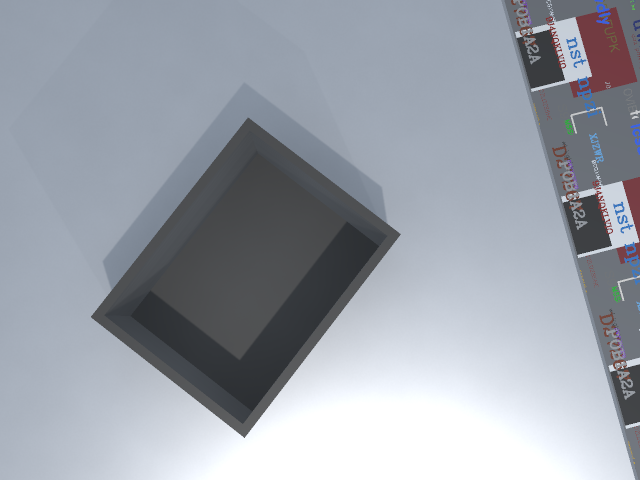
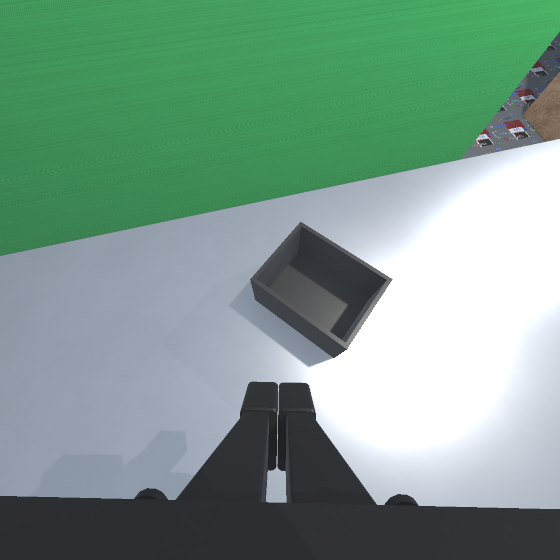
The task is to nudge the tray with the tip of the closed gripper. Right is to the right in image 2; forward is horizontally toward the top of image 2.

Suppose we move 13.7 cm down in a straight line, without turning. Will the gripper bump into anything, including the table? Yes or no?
No
